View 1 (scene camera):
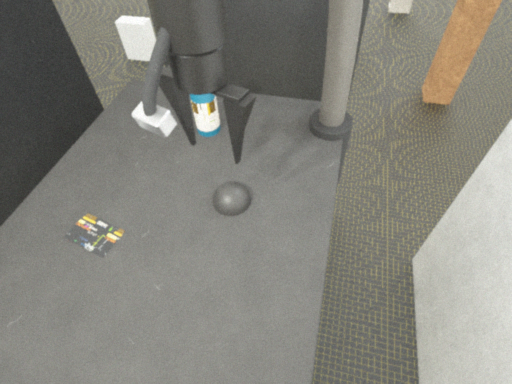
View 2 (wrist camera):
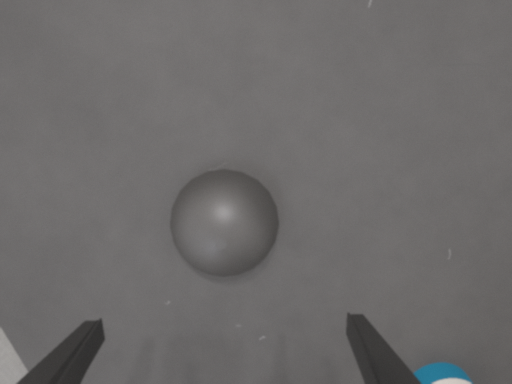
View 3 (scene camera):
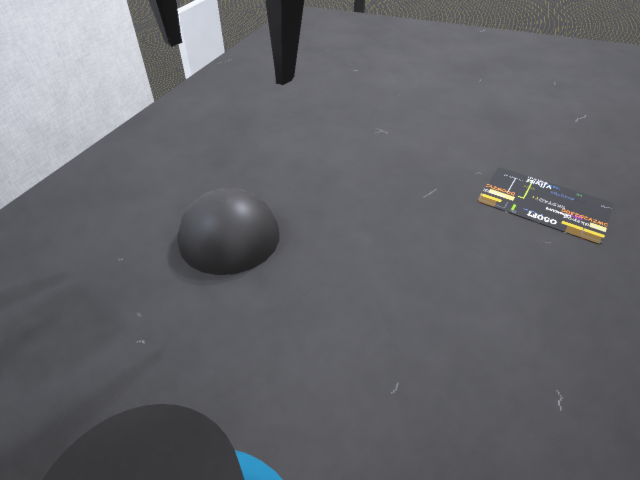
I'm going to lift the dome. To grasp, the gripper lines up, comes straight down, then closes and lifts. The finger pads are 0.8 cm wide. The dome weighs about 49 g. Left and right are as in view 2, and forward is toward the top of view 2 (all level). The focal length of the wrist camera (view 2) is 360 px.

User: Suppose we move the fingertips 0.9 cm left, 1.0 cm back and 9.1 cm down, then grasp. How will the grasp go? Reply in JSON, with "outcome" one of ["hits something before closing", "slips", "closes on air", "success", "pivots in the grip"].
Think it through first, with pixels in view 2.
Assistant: Open fingertips: (154, 239) and (288, 236)
Their height above the table: 2.8 cm
Way in: clear.
The fingers overlap it by 0.6 cm from their tips.
They meet a corner or a slope.
That's too steep for friction to hold.
Answer: {"outcome": "slips"}

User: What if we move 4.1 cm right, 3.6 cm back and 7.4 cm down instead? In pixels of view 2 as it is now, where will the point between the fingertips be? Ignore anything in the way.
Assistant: (313, 295)
